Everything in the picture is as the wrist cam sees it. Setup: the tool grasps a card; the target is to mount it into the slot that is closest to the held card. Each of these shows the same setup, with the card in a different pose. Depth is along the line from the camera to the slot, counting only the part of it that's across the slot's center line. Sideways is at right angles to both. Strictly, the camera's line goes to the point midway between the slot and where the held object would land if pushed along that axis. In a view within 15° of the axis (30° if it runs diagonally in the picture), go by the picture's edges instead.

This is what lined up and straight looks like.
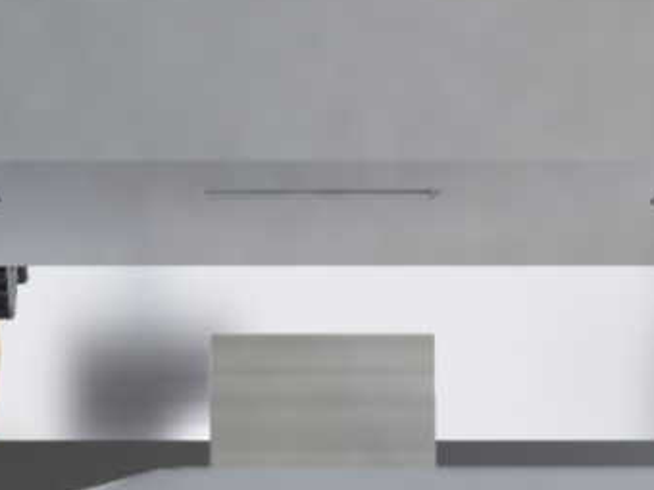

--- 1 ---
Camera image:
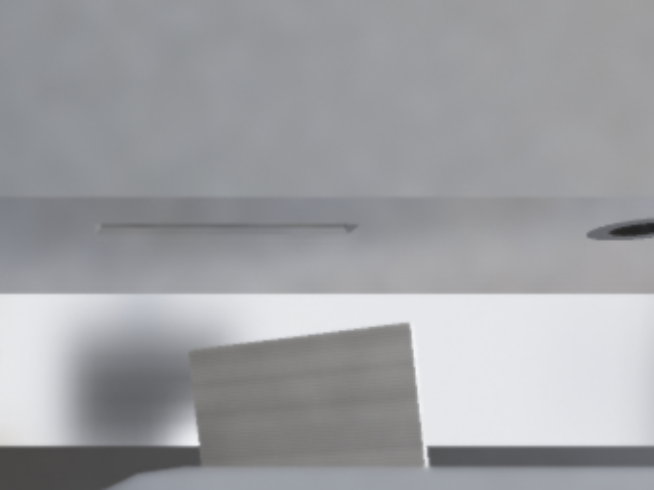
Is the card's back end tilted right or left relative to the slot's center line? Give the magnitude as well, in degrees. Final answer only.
right, 6°
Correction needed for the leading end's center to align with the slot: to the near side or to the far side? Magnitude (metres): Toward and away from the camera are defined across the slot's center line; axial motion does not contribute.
near side, 0.008 m

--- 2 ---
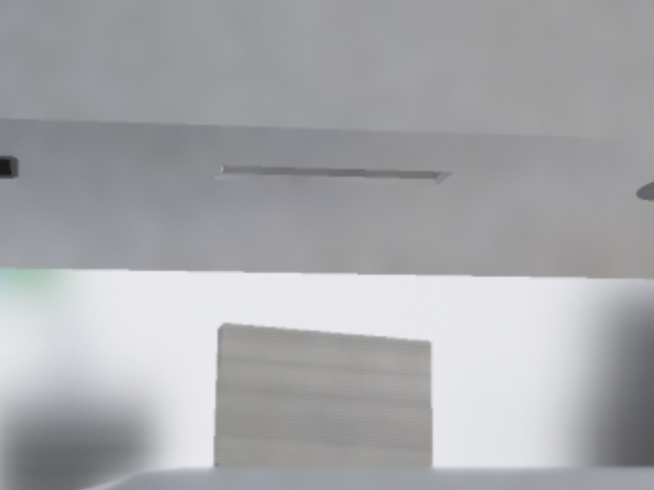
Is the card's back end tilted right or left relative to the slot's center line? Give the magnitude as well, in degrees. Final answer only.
left, 3°
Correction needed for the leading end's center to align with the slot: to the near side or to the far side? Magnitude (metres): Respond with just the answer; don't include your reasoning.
near side, 0.002 m

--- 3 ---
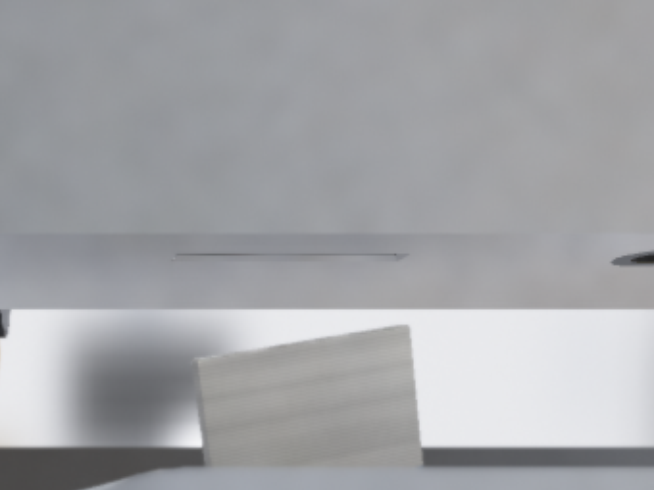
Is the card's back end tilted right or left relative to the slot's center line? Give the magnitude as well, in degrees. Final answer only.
right, 6°
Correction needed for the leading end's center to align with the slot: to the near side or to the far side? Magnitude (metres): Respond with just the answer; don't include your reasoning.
far side, 0.006 m

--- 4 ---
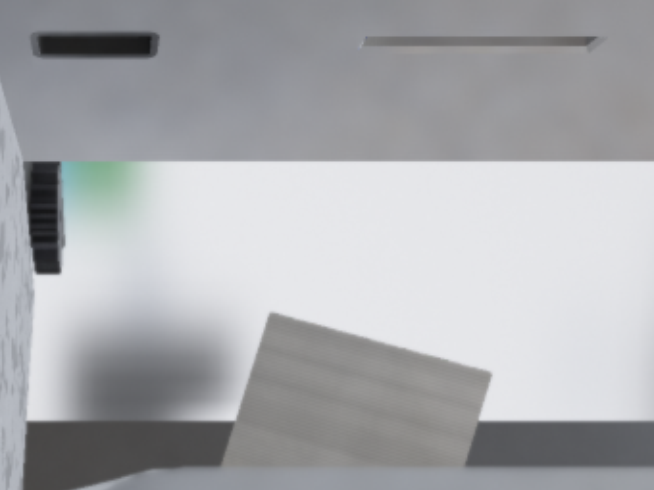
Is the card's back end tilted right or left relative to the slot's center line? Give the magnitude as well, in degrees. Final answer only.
left, 17°

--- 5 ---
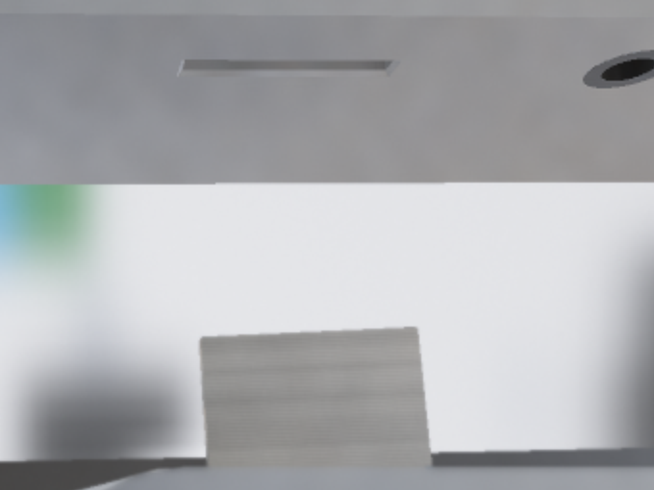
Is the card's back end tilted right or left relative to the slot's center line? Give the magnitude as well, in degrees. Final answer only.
right, 2°
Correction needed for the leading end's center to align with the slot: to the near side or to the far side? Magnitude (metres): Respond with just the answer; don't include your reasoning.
far side, 0.004 m

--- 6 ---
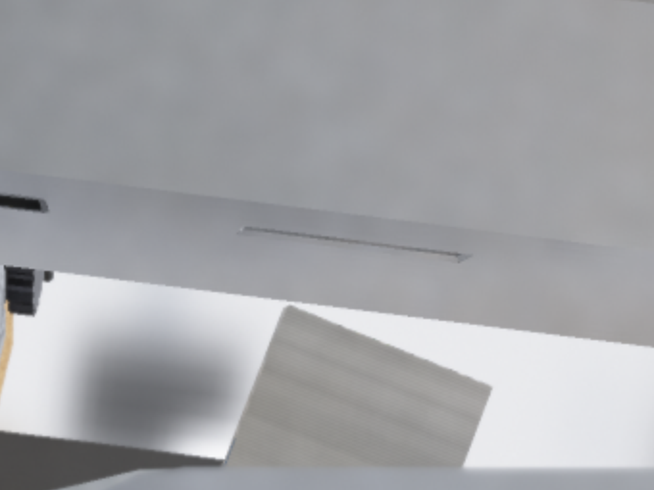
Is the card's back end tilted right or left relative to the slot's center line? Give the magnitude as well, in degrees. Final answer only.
left, 14°
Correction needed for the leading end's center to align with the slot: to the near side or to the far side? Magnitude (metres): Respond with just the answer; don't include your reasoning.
far side, 0.002 m
